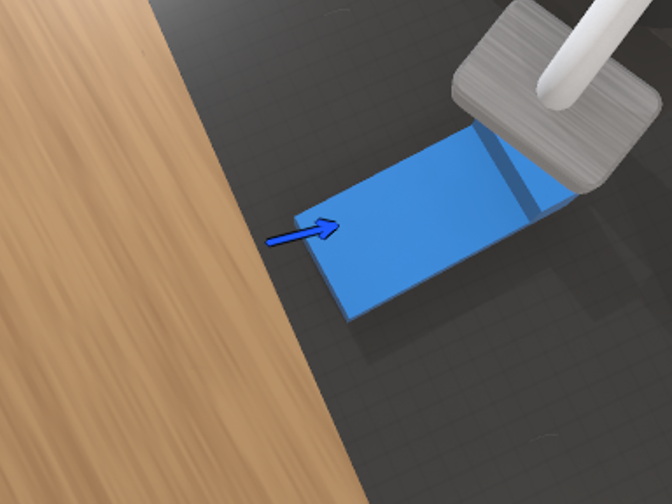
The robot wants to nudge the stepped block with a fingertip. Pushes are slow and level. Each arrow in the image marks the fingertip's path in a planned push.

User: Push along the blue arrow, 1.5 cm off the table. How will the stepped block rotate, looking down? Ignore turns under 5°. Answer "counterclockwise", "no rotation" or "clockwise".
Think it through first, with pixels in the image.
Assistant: The push goes from (269, 242) to (334, 225).
In the image, it goes mostly right.
The center of mass is at (453, 199).
The push's line passes through the center of mass.
Pushing right, through the center of mass, slides it with almost no turn.
Answer: no rotation
